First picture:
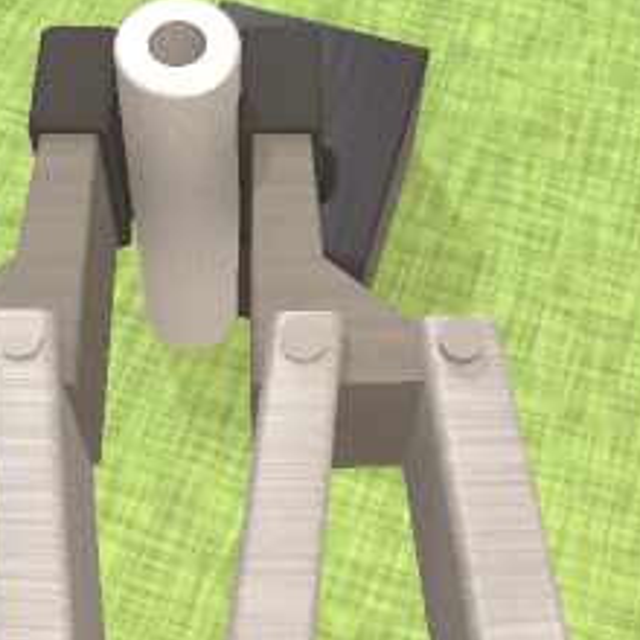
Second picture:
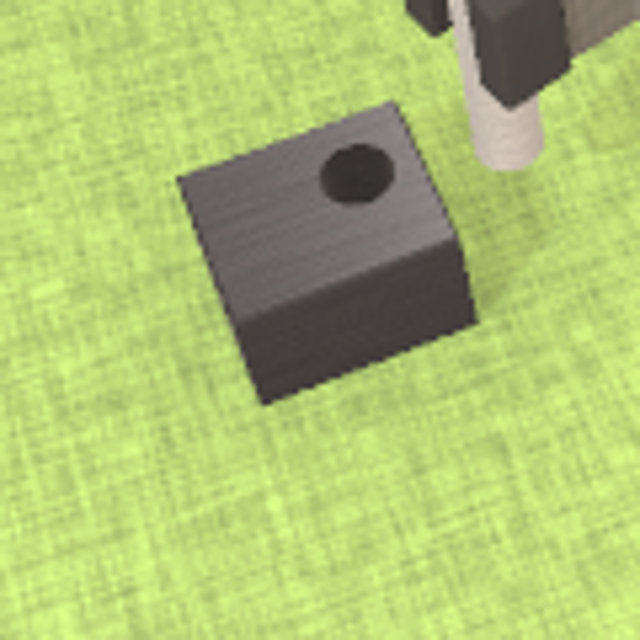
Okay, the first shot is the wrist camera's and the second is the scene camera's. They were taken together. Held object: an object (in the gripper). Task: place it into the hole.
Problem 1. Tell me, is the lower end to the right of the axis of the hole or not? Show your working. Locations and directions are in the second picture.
Lower end at [509, 143], hole at [357, 174]
Gap along the axis ≈ 2.2 mm
Pushed straight in, it lands at [510, 151]
Its miss has a component of 155.0 px right
Scale that way ≈ 5.3 px/mm
Offset = 155.0 / 5.3 = 29.2 mm
So: yes
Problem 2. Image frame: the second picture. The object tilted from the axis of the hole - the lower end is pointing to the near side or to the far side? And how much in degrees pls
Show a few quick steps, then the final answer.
Lower end at [509, 143]
10 mm back along its center line: [503, 110]
If it were straight, that would be at [503, 111]
The difference has a component of 1.2 px to the far side
At about 4.15 px/mm, that's 1.2 / 4.15 = 0.3 mm
Its top leans asin(0.3 / 10) = 2° that way, so its lower end points to the near side
So: 2° to the near side
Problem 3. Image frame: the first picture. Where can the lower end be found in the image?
[191, 307]
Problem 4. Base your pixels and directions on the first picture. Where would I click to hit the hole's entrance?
[294, 172]
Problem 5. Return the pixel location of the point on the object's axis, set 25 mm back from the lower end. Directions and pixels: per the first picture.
[186, 222]
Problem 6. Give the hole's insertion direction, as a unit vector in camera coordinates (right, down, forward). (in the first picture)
[-0.01, 0.58, 0.82]
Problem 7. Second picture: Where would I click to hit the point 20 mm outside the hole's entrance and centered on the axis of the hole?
[340, 109]
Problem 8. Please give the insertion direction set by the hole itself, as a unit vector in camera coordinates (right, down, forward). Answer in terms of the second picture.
[0.02, 0.62, 0.78]
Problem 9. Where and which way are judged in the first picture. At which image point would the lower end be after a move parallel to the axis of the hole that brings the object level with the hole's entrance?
[192, 314]
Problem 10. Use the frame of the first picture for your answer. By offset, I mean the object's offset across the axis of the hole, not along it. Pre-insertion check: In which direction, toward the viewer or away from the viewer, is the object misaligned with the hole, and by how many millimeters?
Toward the viewer, 24.6 mm
